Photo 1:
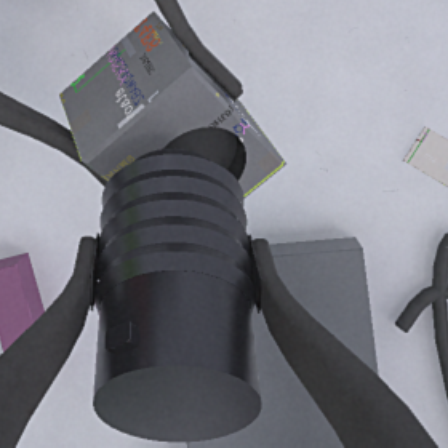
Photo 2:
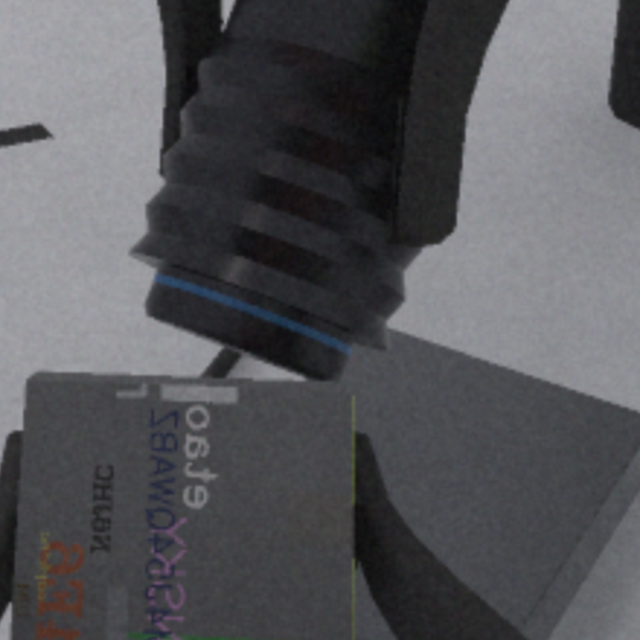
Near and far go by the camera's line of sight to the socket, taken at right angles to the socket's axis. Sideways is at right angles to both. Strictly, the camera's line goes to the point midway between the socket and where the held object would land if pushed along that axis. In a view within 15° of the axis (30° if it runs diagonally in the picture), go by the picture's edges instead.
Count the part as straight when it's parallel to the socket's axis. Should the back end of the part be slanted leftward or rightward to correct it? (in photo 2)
It should be slanted leftward.
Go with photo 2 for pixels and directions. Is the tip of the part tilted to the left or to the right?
The tip is tilted to the left.
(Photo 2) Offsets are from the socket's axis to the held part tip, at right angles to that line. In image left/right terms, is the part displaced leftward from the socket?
No
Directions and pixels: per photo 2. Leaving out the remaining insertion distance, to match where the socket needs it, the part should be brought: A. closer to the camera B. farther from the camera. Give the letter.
B
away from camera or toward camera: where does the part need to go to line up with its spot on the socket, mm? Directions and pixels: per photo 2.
away from camera, 7.8 mm
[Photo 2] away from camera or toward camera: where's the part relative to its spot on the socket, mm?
toward camera, 7.8 mm
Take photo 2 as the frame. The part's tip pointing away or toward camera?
away
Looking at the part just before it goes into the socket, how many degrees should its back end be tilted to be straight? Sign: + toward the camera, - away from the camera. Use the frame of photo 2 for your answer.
-4°
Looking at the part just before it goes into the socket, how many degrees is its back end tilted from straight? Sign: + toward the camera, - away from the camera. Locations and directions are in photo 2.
+4°
